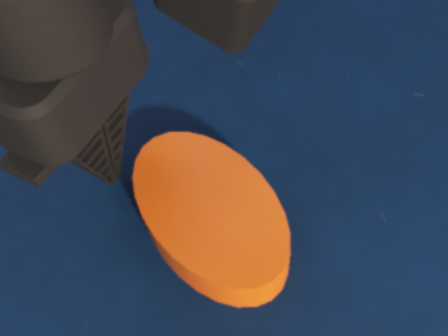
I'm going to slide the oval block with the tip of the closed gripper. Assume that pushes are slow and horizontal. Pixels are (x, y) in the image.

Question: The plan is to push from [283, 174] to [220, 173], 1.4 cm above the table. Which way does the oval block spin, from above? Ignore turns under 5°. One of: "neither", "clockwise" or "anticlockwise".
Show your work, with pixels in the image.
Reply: In the image, it goes mostly left.
The center of mass is at [211, 216].
The push's line passes above the center of mass.
Pushing left, above the center of mass, turns it counterclockwise.
Answer: anticlockwise
